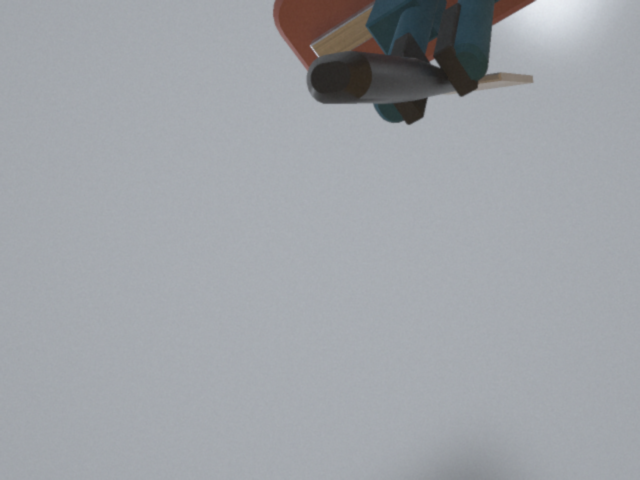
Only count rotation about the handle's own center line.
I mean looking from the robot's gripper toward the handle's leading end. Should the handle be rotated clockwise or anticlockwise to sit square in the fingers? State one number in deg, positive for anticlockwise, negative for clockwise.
-20
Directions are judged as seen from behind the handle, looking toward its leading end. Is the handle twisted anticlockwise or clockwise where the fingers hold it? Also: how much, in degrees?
anticlockwise, 20°
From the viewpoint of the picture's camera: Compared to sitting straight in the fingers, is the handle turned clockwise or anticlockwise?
clockwise
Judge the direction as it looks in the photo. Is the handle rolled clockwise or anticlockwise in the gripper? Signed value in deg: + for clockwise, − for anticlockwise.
20
